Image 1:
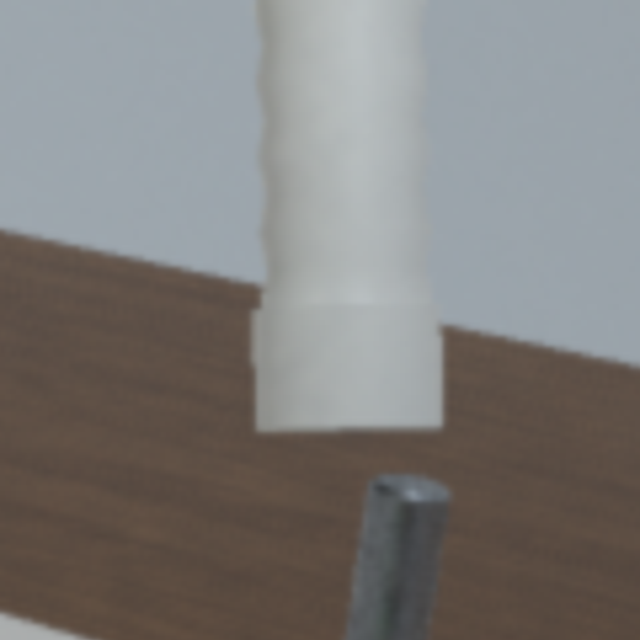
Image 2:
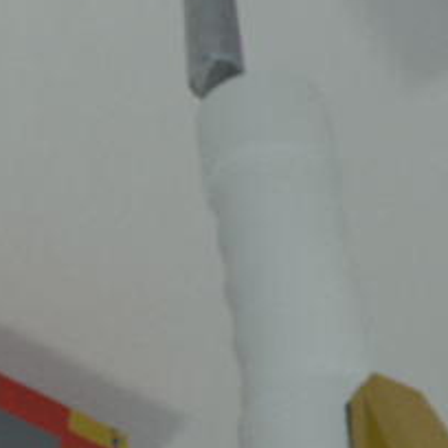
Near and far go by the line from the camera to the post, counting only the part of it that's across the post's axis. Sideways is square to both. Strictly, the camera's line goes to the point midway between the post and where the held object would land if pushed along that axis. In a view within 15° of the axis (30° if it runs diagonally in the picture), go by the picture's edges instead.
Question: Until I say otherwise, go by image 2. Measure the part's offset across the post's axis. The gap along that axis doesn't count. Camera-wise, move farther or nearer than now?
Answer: Nearer
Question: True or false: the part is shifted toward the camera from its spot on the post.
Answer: False
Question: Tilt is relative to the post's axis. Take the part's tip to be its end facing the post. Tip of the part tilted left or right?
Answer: Left
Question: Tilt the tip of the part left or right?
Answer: Right
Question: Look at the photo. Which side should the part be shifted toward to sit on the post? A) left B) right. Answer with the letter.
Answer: A
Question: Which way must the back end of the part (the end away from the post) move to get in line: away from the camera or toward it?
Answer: Toward it
